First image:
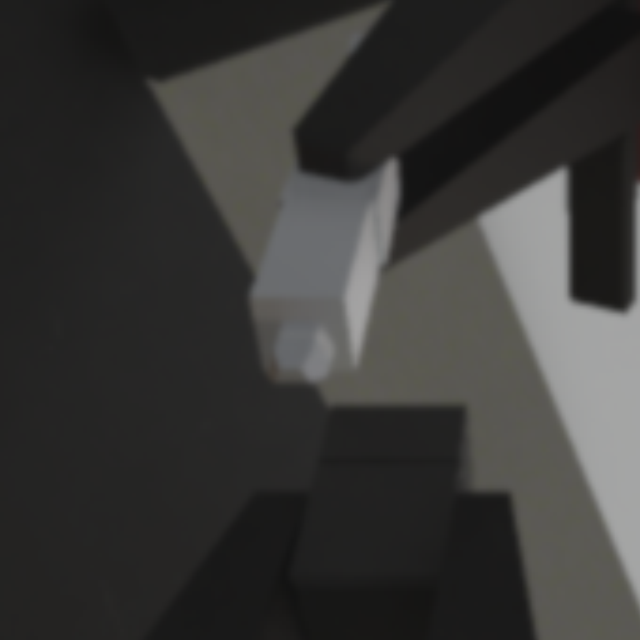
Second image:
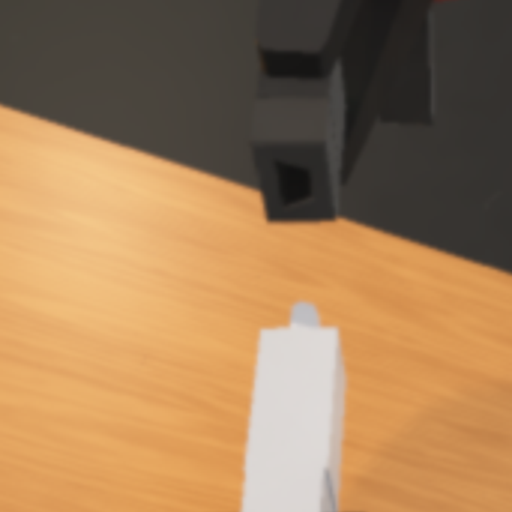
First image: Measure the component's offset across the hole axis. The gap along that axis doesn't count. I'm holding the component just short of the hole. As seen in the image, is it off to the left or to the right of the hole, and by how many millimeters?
To the left, 12.1 mm
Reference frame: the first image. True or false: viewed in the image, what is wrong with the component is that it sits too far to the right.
False
